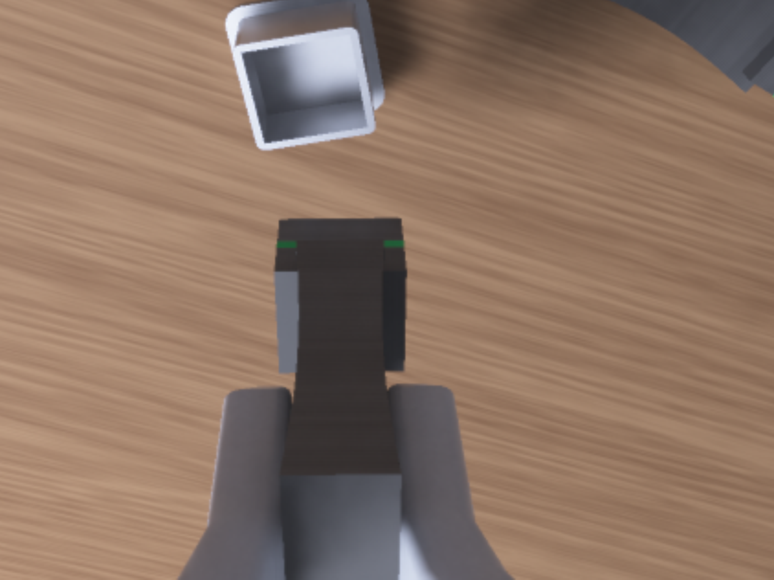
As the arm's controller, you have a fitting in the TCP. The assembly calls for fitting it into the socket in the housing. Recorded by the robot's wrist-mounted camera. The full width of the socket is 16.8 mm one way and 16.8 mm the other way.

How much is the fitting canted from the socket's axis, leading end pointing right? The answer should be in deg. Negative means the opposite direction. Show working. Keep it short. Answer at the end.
Leading end at (341, 264)
30 mm back along its center line: (341, 441)
If it were straight, that would be at (345, 451)
The difference has a component of 4.0 px left
At about 9.12 px/mm, that's 4.0 / 9.12 = 0.4 mm
Its tail end leans asin(0.4 / 30) = 1° that way, so its leading end points right
Final answer: +1
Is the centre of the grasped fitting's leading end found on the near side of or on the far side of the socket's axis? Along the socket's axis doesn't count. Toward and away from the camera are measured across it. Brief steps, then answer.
Leading end at (341, 264), socket at (305, 90)
Gap along the axis ≈ 23.0 mm
Pushed straight in, it lands at (338, 168)
Its miss has a component of 77.7 px to the far side
Scale that way ≈ 5.31 px/mm
Offset = 77.7 / 5.31 = 14.6 mm
Final answer: far side
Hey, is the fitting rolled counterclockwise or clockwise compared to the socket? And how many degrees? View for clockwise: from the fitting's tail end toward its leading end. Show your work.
Across its leading end, its midline runs from (284, 265) to (397, 264)
Matched to the socket, that would run from (286, 273) to (396, 256)
So it's rolled about 9° clockwise
Final answer: 9 degrees clockwise
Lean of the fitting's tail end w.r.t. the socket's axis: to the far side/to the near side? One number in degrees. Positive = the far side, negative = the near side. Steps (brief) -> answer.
If it were straight, the fitting would be seen about 41° from end-on
It's seen about 38° from end-on
Its tail end leans 41 - 38 = 3° to the near side, so its leading end points to the far side
Final answer: -3
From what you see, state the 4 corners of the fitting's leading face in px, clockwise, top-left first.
(282, 218), (397, 217), (396, 308), (286, 309)
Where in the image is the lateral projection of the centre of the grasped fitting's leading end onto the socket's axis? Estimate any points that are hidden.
(302, 179)
